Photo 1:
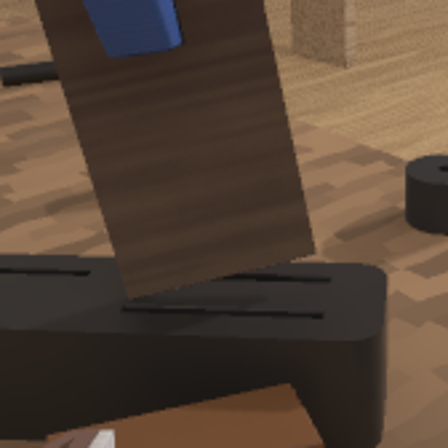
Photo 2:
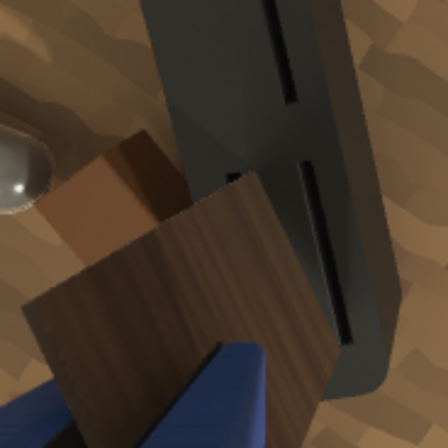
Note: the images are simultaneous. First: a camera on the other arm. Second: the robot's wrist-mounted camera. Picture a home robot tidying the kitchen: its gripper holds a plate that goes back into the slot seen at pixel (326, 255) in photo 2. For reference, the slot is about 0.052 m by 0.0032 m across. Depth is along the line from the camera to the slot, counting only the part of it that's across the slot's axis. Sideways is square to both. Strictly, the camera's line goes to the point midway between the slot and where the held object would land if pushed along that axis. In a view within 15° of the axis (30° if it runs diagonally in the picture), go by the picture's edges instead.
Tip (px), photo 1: (223, 275)
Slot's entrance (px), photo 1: (235, 276)
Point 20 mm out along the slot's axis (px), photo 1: (230, 209)
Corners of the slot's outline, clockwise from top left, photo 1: (144, 271), (330, 276), (329, 282), (141, 276)
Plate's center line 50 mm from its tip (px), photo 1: (174, 90)
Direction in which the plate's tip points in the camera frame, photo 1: [0.18, 0.87, 0.45]
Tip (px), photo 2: (294, 261)
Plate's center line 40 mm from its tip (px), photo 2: (237, 332)
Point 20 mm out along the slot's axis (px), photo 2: (306, 298)
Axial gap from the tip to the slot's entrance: 0.40 cm
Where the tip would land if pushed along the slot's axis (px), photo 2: (298, 253)
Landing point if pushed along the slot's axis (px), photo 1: (224, 289)
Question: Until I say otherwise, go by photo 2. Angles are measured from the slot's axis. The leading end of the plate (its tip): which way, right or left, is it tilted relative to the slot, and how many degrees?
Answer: Right, 4°
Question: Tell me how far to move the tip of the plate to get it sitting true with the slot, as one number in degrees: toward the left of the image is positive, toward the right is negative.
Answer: 4°
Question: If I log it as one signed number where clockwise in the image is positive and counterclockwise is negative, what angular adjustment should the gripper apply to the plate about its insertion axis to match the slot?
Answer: 16°
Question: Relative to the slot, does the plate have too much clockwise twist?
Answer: No.
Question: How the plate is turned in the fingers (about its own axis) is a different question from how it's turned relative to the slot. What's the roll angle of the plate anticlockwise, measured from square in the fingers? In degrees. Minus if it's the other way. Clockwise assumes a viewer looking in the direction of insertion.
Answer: 26
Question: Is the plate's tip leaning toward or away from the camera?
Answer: It's leaning away from the camera.
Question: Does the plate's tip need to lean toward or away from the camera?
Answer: It needs to lean toward the camera.
